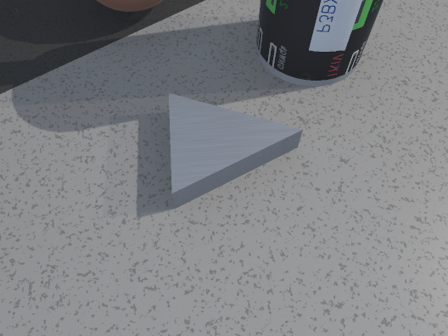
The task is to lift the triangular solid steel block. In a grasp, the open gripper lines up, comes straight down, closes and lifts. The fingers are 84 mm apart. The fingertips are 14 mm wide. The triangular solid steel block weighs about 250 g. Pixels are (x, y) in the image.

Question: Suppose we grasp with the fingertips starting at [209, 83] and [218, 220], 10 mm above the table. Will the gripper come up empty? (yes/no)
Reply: no
